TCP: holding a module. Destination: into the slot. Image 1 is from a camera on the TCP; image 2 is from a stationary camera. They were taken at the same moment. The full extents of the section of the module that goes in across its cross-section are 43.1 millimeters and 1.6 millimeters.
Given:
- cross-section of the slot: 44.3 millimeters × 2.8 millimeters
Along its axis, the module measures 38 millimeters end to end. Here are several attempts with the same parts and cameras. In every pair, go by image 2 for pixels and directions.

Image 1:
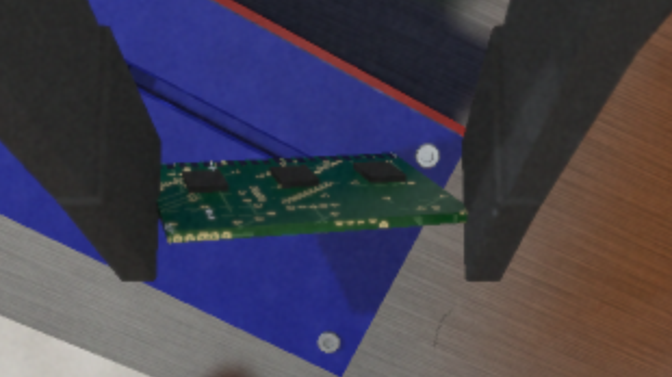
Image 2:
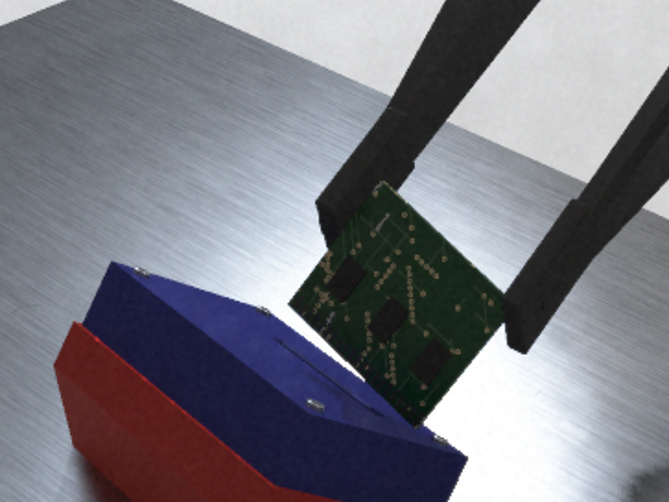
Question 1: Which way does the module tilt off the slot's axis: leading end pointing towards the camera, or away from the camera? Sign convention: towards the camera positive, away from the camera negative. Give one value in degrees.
-12

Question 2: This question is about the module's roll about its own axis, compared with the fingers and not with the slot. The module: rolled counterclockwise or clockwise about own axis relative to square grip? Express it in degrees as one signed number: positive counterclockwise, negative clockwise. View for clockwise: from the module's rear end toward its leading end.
-1

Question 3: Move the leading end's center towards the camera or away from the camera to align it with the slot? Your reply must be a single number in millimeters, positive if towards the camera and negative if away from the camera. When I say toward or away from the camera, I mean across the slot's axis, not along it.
-6.4

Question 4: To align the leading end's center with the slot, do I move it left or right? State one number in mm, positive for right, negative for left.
-3.9

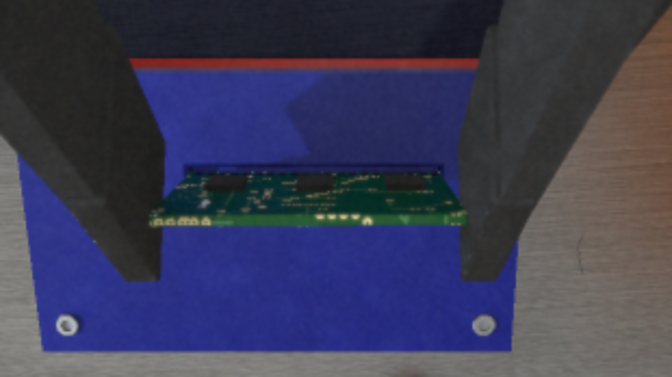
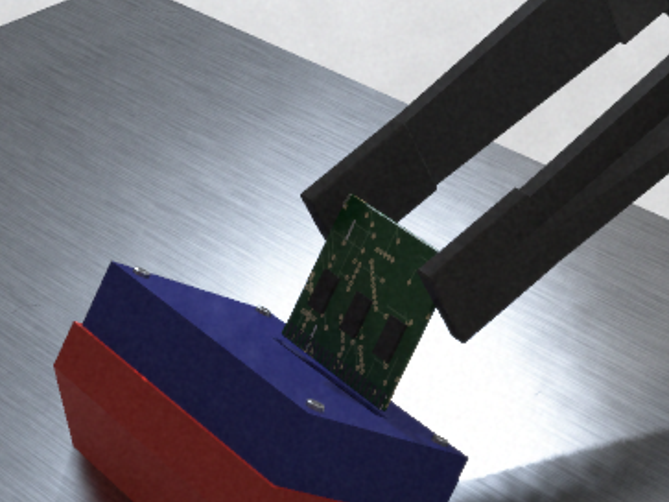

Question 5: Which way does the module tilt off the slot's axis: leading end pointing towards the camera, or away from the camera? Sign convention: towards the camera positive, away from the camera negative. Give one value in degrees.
0

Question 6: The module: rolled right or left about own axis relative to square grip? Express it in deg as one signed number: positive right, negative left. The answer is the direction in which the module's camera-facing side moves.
0

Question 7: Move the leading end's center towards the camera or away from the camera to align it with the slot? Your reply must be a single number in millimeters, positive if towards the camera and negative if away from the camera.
-0.2

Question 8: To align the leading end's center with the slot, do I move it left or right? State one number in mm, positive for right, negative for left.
-0.2
